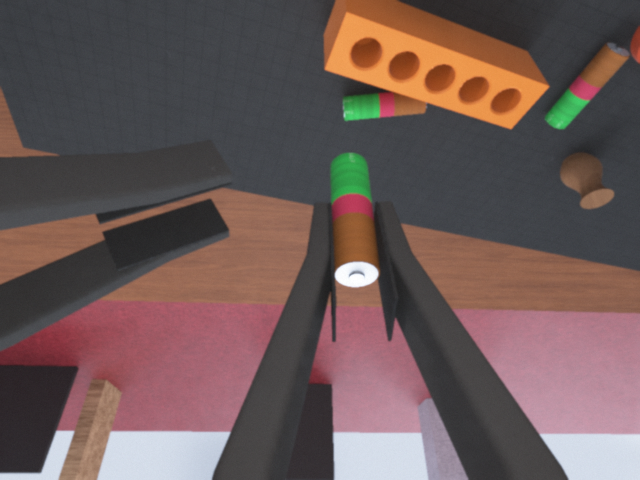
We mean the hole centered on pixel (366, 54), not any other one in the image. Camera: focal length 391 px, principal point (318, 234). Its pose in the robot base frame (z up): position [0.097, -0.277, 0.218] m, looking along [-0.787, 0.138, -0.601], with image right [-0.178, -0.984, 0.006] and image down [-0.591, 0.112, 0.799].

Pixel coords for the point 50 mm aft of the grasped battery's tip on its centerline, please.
(356, 274)

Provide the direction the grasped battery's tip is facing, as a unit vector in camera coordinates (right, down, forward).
[0.00, -0.76, 0.65]

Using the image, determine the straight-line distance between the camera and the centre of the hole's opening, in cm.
20.9 cm

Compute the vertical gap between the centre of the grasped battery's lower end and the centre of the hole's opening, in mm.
71.4 mm

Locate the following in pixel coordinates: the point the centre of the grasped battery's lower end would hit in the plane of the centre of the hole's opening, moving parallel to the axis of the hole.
(341, 66)

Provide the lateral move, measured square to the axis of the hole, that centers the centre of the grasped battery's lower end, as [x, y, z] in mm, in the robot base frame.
[4.2, -13.0, 0.0]

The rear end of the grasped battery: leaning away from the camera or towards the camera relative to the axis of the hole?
towards

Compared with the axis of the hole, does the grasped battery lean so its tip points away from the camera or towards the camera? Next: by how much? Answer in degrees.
away, 3°

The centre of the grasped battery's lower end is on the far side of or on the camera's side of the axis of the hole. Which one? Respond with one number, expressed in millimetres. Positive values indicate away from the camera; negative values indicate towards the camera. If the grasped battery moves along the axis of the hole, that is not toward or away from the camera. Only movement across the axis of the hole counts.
4.1

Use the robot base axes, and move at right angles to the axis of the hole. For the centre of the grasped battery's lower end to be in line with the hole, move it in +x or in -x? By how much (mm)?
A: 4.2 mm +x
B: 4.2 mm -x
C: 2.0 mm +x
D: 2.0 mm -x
A

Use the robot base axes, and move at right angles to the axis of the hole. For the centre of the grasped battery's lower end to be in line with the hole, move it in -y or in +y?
-y

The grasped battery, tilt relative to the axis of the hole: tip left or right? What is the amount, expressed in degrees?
0°

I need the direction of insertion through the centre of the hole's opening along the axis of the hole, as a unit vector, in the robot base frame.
[0.00, 0.00, -1.00]
